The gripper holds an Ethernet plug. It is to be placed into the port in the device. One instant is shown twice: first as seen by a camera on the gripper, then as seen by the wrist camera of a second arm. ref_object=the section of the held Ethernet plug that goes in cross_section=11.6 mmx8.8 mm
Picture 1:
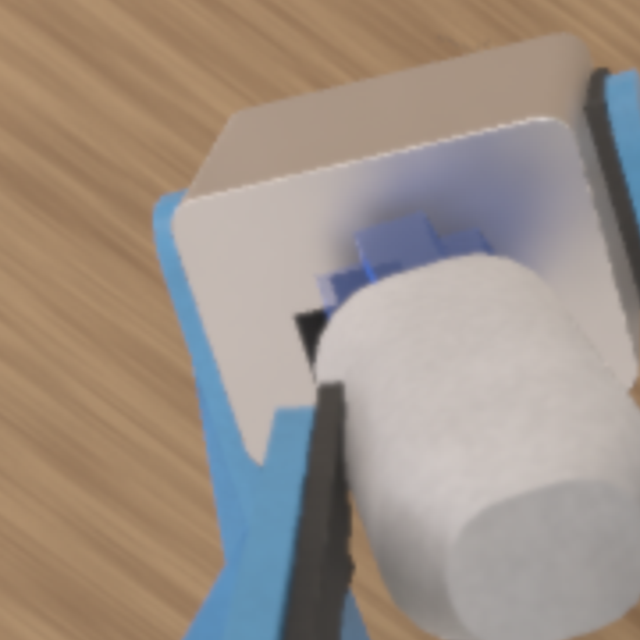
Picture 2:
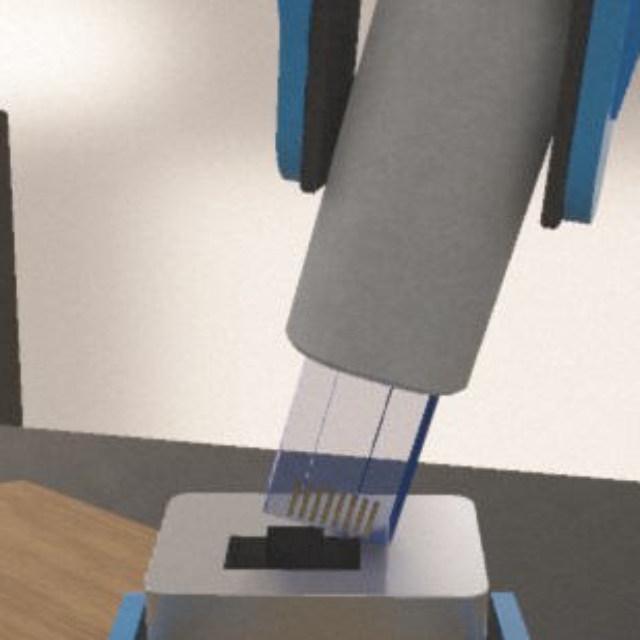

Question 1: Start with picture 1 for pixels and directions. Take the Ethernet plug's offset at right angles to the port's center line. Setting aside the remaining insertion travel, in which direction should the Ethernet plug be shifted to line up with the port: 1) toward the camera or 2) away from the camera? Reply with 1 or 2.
2
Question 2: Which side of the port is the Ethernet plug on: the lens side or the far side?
the lens side
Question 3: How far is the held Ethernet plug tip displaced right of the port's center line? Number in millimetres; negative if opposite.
+0.5
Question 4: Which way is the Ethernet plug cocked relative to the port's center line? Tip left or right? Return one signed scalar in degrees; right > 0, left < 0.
-13
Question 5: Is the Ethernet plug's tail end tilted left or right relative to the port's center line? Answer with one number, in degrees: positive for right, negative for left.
+13
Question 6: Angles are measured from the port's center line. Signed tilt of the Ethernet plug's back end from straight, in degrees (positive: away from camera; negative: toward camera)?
-10°
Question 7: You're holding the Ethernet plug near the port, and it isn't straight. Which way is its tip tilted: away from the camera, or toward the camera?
away
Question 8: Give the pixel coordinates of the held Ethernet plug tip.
(408, 294)
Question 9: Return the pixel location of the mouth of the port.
(386, 340)
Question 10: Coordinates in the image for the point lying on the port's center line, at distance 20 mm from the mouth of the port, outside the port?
(348, 464)
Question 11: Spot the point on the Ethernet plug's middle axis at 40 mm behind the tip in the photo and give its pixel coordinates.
(516, 499)
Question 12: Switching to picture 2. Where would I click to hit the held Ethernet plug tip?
(327, 517)
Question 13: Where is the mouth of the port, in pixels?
(293, 552)
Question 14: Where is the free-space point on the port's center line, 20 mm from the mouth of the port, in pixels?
(291, 333)
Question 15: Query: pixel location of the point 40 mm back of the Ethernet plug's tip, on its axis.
(467, 65)
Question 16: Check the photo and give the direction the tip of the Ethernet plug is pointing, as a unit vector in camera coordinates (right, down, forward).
[-0.27, 0.87, 0.41]
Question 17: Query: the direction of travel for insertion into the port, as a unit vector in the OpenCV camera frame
[0.00, 0.90, 0.44]
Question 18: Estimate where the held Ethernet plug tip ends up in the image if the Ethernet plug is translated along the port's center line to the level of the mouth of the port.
(327, 535)
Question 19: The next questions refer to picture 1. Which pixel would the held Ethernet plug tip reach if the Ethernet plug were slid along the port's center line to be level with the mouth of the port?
(411, 284)
